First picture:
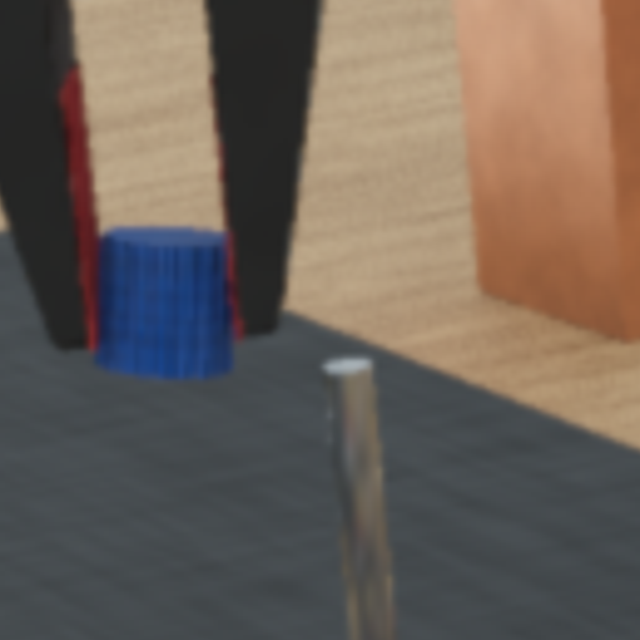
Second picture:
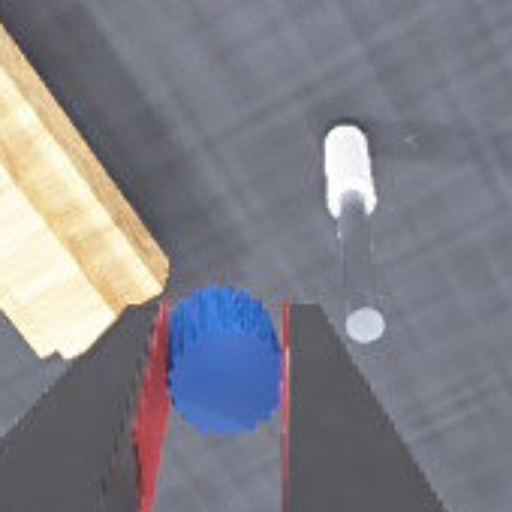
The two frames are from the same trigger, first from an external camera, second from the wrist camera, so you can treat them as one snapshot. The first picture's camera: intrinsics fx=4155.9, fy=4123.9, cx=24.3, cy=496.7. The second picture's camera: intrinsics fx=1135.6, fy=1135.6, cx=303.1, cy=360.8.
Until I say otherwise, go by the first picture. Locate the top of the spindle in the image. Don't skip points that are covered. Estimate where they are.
(347, 365)
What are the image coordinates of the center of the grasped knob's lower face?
(163, 366)
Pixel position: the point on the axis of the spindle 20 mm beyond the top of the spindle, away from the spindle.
(334, 220)
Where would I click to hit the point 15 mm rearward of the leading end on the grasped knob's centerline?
(169, 256)
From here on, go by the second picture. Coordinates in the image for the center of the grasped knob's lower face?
(218, 336)
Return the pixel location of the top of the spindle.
(365, 325)
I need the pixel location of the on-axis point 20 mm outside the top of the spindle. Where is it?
(371, 387)
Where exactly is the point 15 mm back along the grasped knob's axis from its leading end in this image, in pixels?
(226, 374)
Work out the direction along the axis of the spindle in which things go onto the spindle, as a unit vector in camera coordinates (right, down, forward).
[0.00, -0.50, 0.87]
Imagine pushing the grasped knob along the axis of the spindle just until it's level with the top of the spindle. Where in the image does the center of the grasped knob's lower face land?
(219, 330)
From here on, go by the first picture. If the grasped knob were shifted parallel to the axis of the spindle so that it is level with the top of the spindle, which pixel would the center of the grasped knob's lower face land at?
(165, 381)
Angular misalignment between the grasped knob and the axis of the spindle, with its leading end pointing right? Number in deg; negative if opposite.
-9
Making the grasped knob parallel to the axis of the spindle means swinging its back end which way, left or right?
Left
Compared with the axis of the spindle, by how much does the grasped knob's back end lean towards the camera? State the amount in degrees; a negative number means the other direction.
-4
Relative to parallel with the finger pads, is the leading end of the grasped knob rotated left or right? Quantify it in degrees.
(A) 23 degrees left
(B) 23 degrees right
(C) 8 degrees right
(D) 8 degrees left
D
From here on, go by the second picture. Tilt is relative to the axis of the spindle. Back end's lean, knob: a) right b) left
a
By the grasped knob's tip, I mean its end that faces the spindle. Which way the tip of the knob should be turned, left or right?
It should be turned to the right.
